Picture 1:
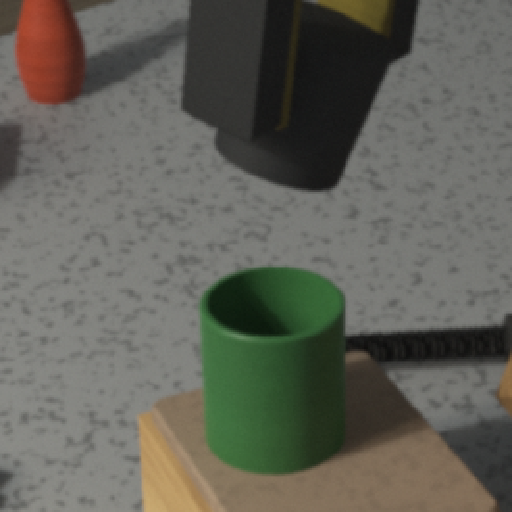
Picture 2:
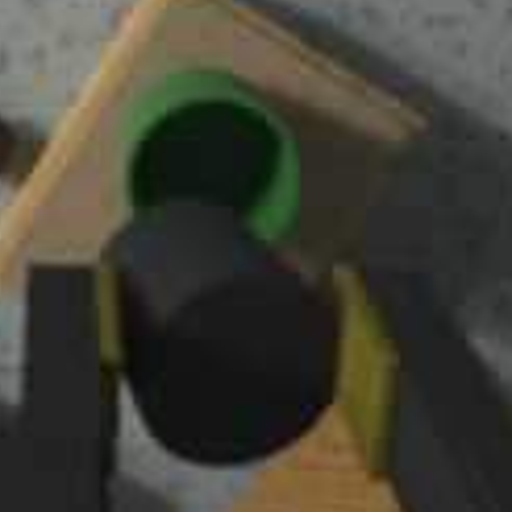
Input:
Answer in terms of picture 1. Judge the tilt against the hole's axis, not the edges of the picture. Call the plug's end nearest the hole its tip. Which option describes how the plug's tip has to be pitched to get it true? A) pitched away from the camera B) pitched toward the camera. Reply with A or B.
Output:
A
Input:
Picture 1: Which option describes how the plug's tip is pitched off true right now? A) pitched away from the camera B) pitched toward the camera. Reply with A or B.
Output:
B
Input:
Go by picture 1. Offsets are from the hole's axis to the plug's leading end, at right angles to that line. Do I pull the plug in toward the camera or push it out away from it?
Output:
Push it out away from the camera, 9 mm.
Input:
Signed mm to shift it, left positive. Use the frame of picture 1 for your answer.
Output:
1 mm
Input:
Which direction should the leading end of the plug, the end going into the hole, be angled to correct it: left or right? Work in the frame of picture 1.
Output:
right
